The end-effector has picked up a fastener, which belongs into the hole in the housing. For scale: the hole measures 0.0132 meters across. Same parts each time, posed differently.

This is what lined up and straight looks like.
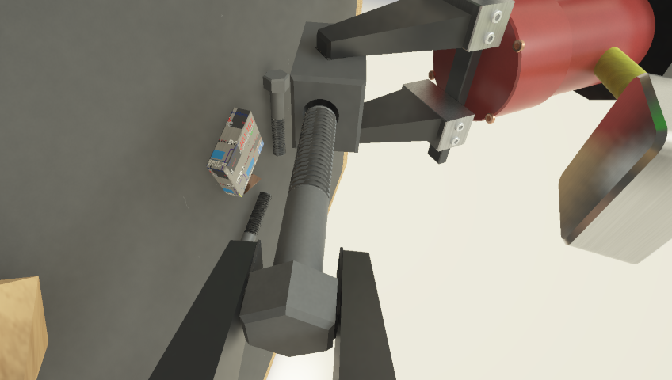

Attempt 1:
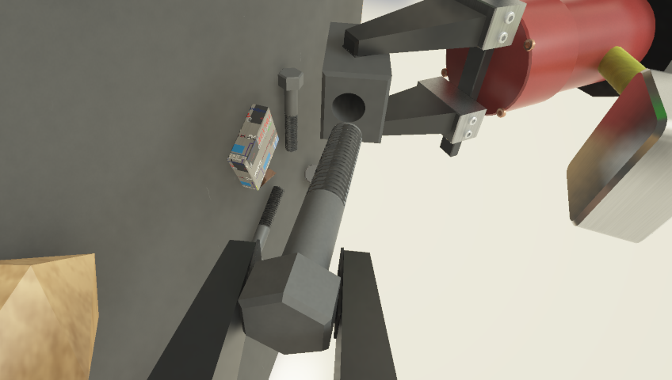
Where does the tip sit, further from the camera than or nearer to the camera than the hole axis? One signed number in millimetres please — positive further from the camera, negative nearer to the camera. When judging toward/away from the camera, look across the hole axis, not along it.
1.9
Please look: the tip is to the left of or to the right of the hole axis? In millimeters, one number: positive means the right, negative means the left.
-0.1
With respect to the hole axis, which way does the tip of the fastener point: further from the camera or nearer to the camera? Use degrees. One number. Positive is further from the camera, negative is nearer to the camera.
6

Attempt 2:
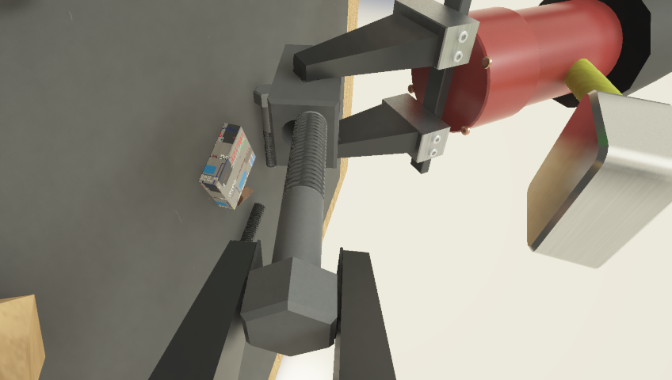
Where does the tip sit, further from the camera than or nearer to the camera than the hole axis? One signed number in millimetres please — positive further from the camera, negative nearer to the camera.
-8.2
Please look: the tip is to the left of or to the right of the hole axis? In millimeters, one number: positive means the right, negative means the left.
3.9
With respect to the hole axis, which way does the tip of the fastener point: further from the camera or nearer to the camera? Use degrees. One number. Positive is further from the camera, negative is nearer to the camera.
2
